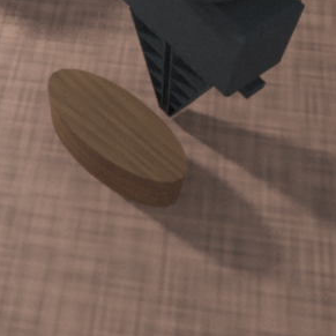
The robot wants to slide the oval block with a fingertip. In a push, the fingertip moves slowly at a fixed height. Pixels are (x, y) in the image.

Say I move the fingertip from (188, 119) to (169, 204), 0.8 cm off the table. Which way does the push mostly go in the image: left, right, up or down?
down

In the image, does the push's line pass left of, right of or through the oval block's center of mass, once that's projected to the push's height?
Right of it

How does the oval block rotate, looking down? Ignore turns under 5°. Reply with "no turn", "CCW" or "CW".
CW
